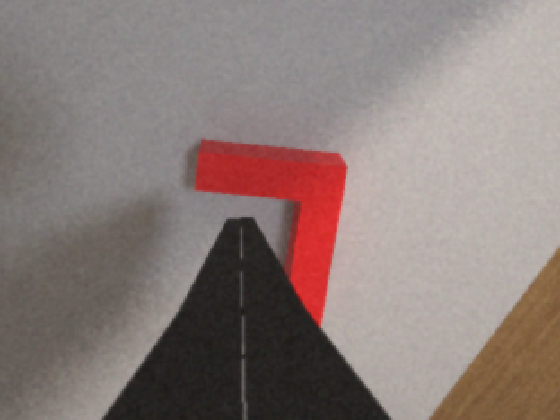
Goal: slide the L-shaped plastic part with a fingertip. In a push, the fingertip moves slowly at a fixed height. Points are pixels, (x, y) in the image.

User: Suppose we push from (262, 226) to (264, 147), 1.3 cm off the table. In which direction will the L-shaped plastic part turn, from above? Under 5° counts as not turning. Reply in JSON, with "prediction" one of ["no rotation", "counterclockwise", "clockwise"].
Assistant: {"prediction": "clockwise"}

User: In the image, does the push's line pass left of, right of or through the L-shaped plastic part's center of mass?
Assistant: Left of it

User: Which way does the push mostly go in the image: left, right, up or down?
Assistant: up
